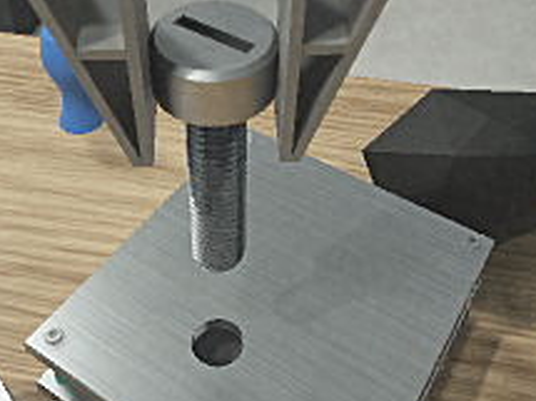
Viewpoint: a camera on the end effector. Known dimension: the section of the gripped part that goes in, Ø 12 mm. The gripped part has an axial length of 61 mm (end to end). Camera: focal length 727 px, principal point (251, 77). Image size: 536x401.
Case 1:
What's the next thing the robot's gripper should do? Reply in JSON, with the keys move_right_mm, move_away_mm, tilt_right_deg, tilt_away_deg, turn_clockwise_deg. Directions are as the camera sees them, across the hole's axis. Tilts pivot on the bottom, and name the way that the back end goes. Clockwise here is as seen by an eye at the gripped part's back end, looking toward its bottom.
{"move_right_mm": -0.5, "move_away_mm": 0.0, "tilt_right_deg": 1, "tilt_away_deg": 1, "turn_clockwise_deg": 0}
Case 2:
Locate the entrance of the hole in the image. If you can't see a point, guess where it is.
(217, 342)
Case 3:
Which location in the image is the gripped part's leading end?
(218, 252)
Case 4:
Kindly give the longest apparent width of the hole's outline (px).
53 px
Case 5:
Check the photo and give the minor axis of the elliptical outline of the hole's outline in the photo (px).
47 px
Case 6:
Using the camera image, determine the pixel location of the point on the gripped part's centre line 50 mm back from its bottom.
(214, 83)
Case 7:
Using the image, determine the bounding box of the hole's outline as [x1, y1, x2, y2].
[191, 319, 243, 366]
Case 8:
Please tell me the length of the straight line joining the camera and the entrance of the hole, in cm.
19.9 cm
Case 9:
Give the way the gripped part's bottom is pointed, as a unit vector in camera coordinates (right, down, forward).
[-0.01, 0.77, 0.64]
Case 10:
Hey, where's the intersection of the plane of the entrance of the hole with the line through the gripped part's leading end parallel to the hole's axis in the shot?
(219, 342)
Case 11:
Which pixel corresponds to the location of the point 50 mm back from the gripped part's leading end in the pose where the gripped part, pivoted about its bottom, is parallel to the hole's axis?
(217, 80)
